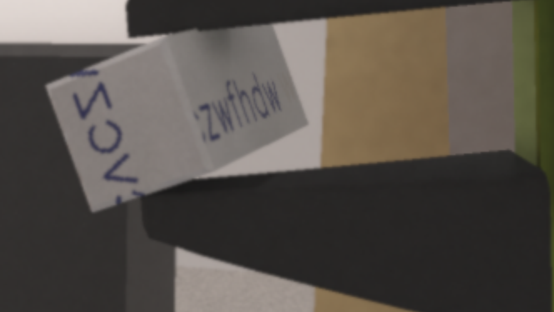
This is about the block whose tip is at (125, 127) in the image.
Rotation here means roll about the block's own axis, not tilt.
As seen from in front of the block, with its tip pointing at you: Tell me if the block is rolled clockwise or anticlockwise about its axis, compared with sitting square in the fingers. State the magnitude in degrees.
anticlockwise, 17°
